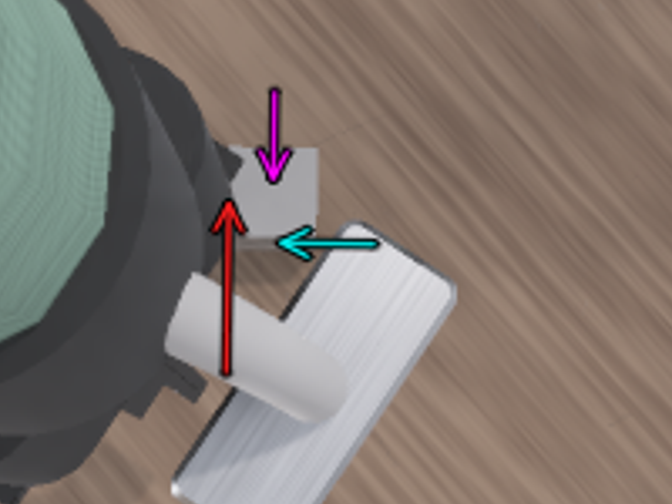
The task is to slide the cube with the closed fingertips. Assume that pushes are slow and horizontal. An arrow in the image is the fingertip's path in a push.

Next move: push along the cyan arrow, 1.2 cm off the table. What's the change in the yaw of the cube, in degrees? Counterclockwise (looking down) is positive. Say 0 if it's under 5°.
-46
